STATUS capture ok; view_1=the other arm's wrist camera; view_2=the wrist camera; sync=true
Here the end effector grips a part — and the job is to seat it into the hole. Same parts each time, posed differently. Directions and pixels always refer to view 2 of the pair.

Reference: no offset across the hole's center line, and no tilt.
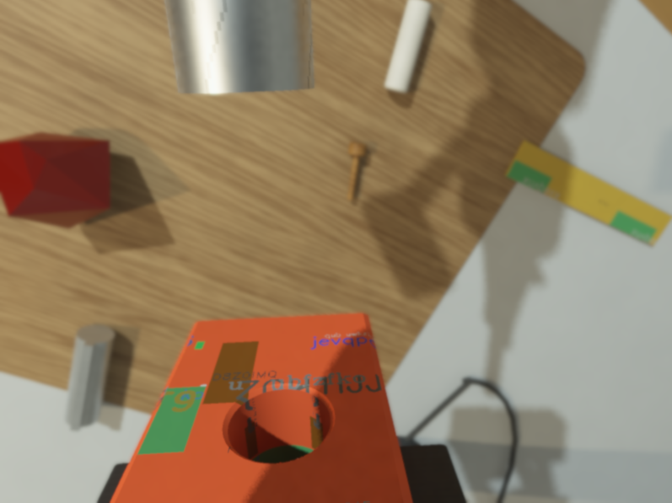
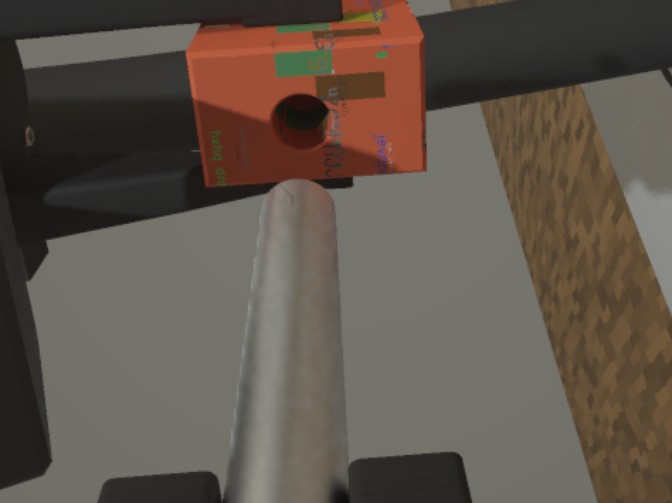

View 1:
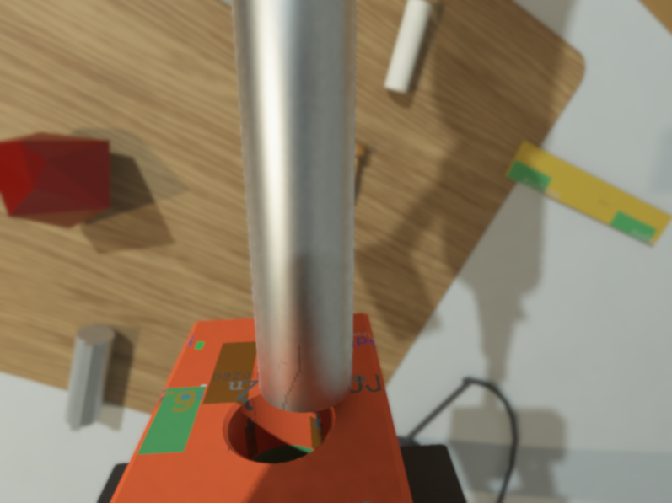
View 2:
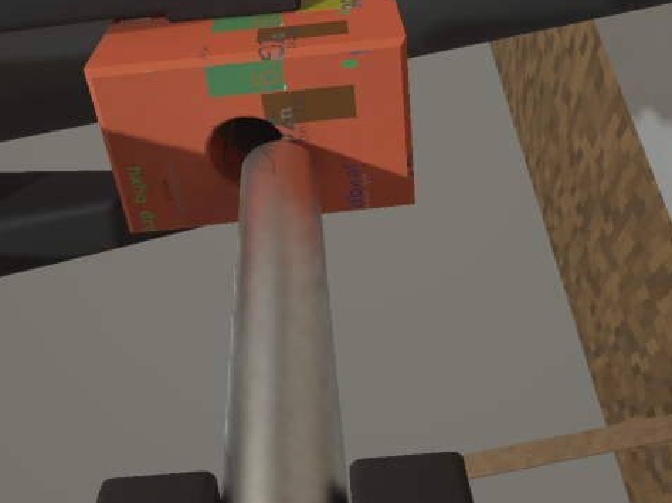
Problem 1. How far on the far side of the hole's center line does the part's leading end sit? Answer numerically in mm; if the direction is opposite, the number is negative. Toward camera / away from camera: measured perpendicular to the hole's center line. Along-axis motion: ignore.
2.2
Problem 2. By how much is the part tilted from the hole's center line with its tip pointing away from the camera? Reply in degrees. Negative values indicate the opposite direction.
-1.1
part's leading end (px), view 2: (279, 173)
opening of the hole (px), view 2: (248, 152)

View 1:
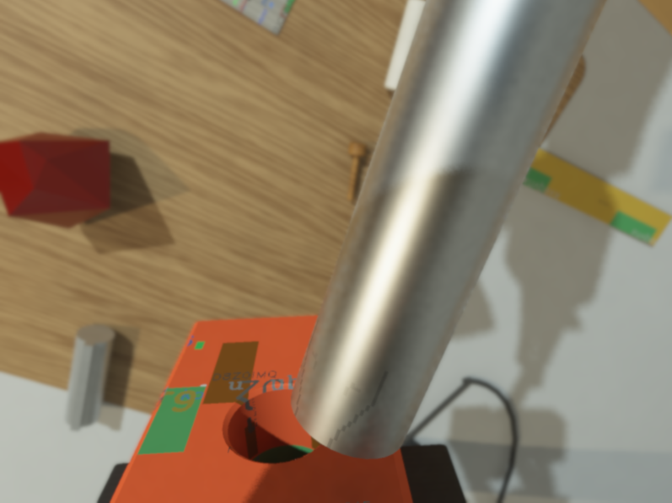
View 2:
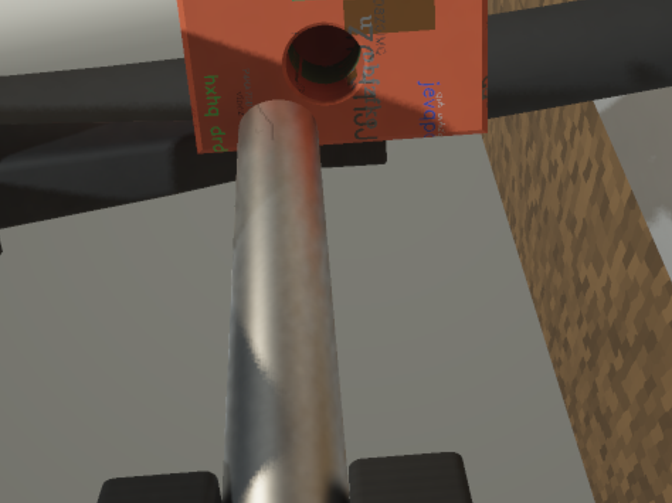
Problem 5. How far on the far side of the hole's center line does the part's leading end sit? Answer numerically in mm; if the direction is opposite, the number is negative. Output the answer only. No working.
8.8
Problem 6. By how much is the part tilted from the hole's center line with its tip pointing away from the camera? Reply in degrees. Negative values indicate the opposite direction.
-19.1
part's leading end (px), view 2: (278, 131)
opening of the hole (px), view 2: (325, 64)

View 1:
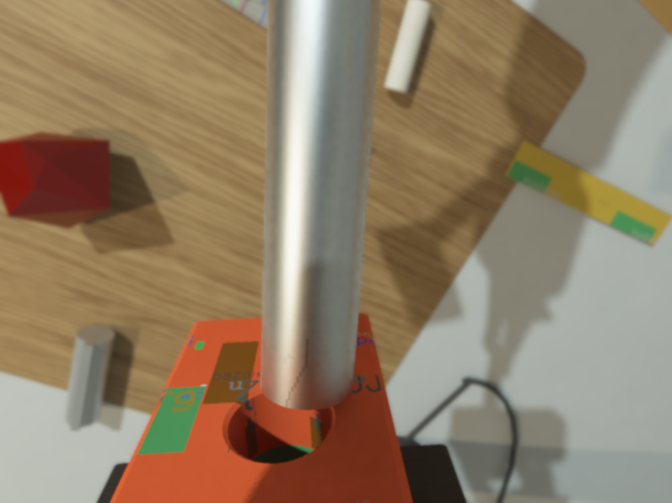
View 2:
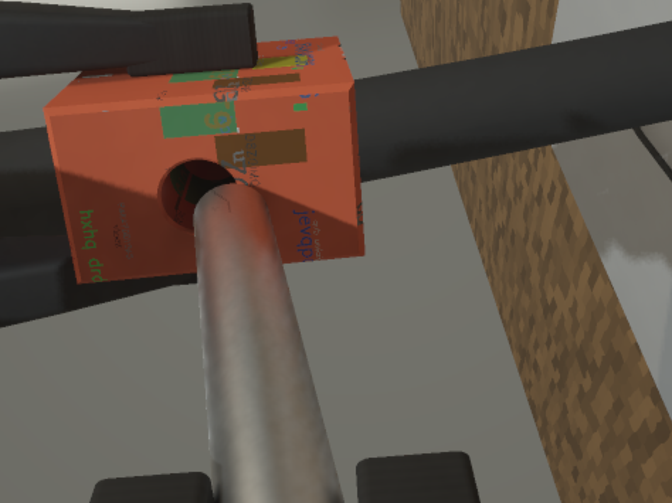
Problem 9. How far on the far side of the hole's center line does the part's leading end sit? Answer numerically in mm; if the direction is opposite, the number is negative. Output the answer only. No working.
1.8
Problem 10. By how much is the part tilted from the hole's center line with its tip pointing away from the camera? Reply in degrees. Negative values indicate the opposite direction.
-2.8
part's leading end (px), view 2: (231, 217)
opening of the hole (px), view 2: (200, 197)

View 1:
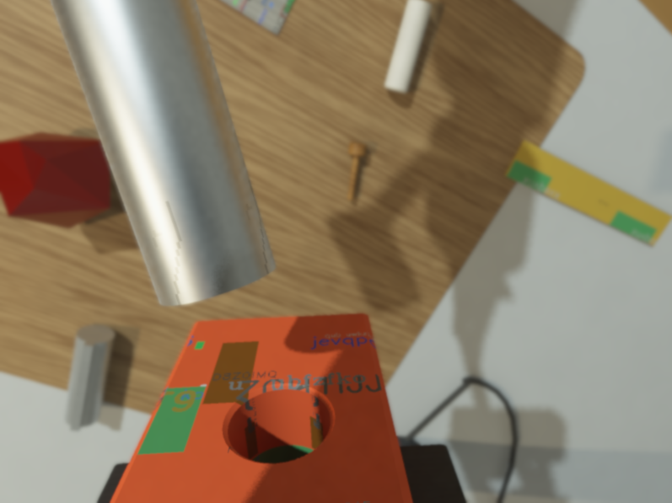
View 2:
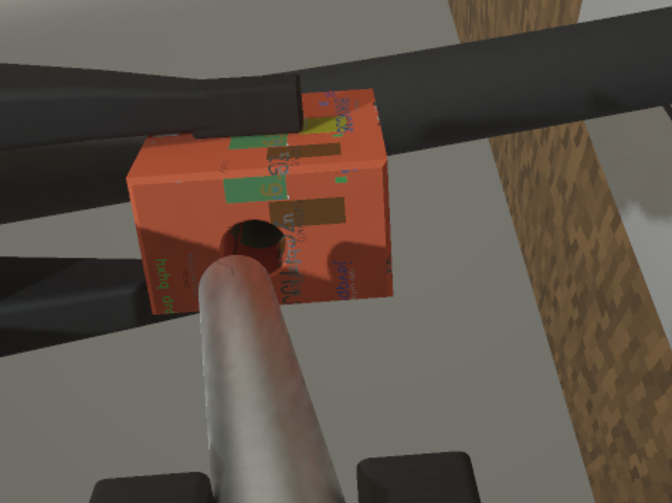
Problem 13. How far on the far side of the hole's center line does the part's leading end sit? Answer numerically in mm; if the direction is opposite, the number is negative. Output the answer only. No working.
-4.0
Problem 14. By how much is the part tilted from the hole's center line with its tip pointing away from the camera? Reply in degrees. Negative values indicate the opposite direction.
15.4
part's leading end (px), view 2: (235, 289)
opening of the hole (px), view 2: (255, 249)
